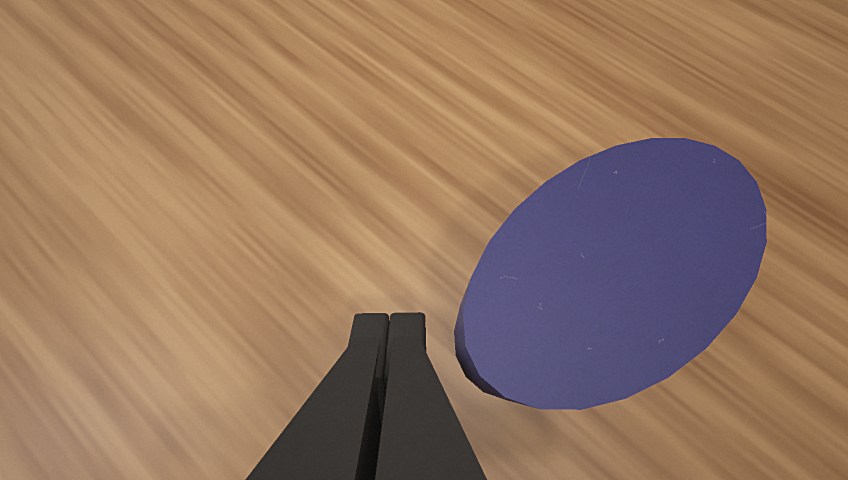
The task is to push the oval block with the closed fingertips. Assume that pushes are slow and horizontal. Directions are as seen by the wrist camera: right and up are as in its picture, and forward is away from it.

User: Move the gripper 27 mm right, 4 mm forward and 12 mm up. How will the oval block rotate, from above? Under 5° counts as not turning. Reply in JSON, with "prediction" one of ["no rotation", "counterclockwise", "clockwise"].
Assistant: {"prediction": "no rotation"}

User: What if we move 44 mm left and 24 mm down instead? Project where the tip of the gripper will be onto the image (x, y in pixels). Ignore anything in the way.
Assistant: (223, 433)
